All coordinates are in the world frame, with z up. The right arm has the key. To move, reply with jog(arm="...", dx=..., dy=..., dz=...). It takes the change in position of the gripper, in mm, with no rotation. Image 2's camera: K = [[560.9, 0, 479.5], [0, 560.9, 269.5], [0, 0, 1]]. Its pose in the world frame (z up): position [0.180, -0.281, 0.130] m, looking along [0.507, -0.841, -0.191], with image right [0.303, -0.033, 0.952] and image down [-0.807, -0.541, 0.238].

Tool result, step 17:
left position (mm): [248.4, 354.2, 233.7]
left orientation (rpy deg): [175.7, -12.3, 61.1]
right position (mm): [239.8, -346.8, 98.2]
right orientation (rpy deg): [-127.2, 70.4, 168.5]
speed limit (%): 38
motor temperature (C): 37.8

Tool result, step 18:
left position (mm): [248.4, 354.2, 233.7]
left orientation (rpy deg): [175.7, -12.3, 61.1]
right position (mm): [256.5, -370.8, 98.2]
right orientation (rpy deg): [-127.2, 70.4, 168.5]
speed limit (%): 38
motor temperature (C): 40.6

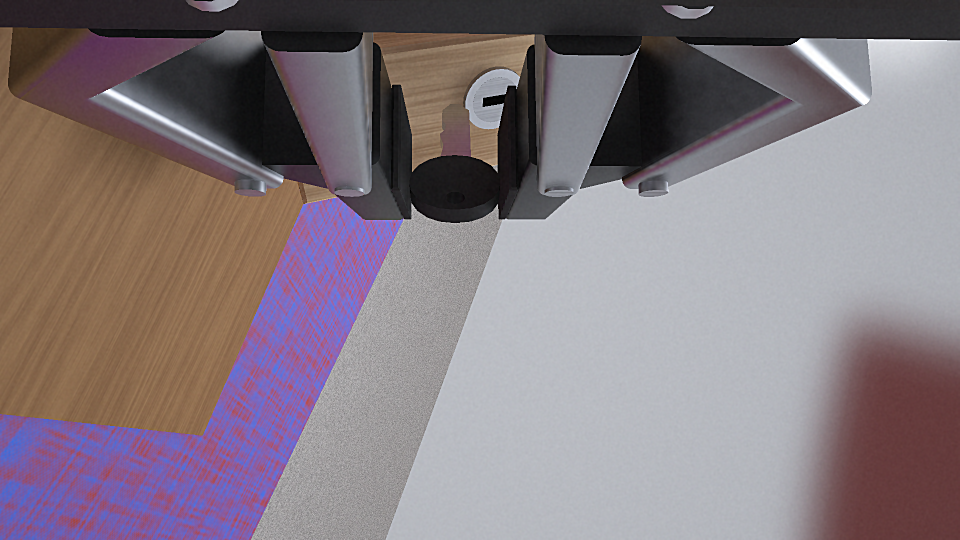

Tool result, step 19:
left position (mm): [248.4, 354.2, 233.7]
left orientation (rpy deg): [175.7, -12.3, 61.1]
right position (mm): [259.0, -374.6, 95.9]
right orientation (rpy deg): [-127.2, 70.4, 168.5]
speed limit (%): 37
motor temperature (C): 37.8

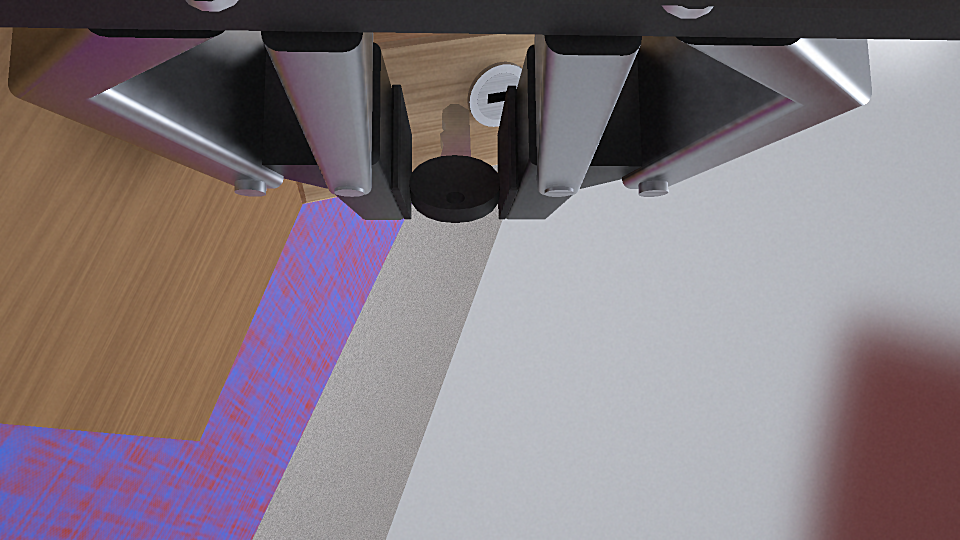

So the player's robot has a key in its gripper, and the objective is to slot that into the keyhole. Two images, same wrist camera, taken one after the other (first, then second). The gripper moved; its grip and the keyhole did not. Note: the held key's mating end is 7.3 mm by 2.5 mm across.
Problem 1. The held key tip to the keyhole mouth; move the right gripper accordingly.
jog(arm="right", dx=10.1, dy=-2.3, dz=9.4)
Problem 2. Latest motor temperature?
37.8 C
